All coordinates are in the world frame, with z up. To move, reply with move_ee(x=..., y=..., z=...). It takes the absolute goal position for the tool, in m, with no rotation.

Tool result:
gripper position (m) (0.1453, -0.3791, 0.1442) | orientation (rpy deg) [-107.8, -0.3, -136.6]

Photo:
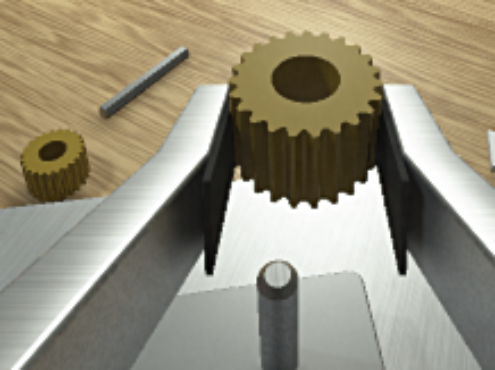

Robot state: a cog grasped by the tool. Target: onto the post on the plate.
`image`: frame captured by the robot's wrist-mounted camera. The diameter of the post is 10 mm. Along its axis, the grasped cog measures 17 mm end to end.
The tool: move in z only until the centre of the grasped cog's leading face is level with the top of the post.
move_ee(x=0.1453, y=-0.3791, z=0.0973)

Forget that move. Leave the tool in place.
move_ee(x=0.1453, y=-0.3791, z=0.1442)
